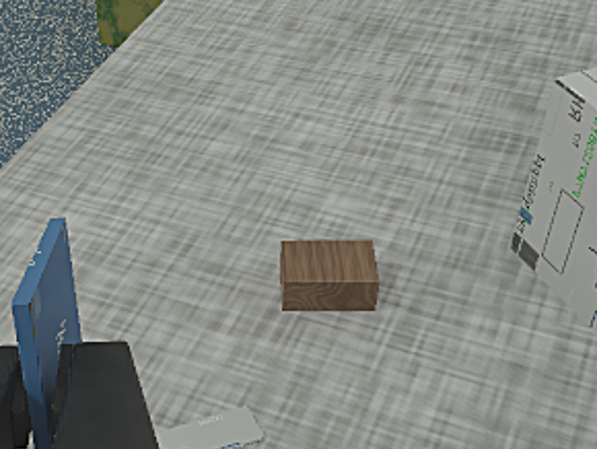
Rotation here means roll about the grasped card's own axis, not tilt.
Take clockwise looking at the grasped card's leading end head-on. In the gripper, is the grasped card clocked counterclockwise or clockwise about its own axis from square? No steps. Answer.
Clockwise

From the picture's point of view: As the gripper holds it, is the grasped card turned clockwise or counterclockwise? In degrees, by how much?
Counterclockwise, 4°
